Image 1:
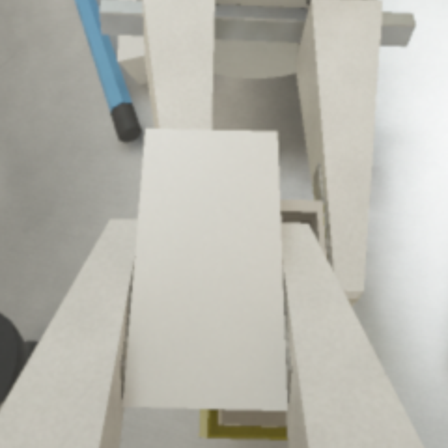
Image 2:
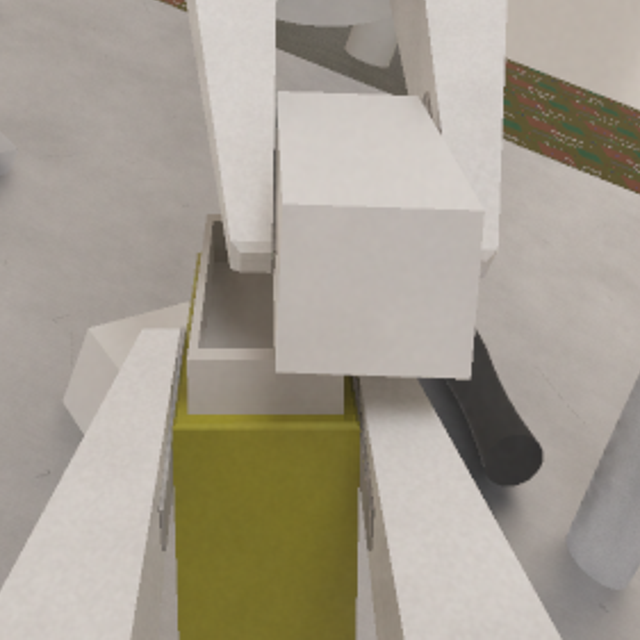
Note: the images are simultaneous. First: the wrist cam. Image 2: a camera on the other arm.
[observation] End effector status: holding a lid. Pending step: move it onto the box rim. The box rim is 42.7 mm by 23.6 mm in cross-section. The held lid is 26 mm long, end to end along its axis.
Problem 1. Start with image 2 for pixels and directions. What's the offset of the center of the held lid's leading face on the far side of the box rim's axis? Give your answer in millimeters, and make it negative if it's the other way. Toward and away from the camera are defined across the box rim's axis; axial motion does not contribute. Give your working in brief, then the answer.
Leading end at (354, 283), box rim at (265, 275)
Gap along the axis ≈ 1.5 mm
Pushed straight on, it lands at (353, 291)
Its miss has a component of 12.4 px toward the camera
Scale that way ≈ 3.43 px/mm
Offset = 12.4 / 3.43 = 3.6 mm
Answer: -3.6
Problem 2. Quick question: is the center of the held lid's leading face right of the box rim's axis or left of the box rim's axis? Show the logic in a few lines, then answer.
Leading end at (354, 283), box rim at (265, 275)
Gap along the axis ≈ 1.5 mm
Pushed straight on, it lands at (353, 291)
Its miss has a component of 88.7 px right
Scale that way ≈ 5.8 px/mm
Offset = 88.7 / 5.8 = 15.3 mm
Answer: Right
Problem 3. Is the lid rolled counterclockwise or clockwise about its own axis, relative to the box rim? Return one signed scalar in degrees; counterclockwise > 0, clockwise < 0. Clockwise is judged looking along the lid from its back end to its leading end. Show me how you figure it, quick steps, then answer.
Across its leading end, its midline runs from (273, 280) to (434, 286)
Matched to the box rim, that would run from (273, 280) to (434, 286)
So it's rolled about 0°
Answer: 0
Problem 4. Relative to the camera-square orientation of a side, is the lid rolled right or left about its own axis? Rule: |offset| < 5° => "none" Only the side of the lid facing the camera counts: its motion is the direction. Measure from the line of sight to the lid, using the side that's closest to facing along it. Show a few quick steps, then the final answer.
Across its leading end, its midline runs from (273, 280) to (434, 286)
Square to the camera, that would run from (273, 274) to (436, 292)
So it's rolled about 8° right
Answer: Right
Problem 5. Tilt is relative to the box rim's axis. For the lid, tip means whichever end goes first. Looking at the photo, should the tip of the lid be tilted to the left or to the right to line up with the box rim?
To the right.
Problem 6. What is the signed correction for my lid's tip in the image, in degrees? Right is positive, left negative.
2°
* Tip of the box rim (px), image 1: (276, 302)
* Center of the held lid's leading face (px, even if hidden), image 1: (208, 275)
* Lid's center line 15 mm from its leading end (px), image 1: (208, 263)
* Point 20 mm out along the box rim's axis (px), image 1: (289, 285)
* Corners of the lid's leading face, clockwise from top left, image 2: (271, 214), (409, 219), (470, 380), (275, 374)
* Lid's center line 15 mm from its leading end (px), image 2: (358, 200)
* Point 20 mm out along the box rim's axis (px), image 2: (264, 170)
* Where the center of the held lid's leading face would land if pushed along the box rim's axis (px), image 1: (207, 276)
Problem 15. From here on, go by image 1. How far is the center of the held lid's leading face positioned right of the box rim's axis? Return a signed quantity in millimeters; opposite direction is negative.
-15.0
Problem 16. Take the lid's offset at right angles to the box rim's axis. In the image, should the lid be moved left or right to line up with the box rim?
Right
